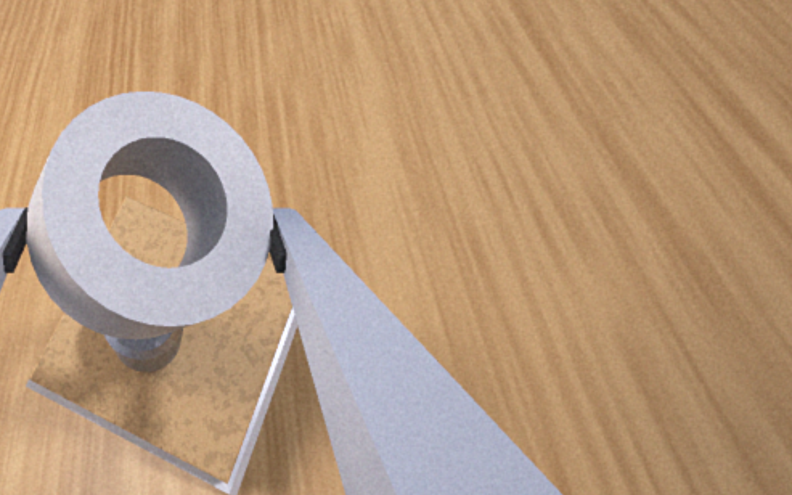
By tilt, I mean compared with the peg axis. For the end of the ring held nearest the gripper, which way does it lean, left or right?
right
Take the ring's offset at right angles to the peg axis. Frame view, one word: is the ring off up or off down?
up
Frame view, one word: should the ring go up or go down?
down
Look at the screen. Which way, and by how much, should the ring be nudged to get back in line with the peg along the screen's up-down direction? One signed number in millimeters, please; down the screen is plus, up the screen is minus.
+8.3 mm
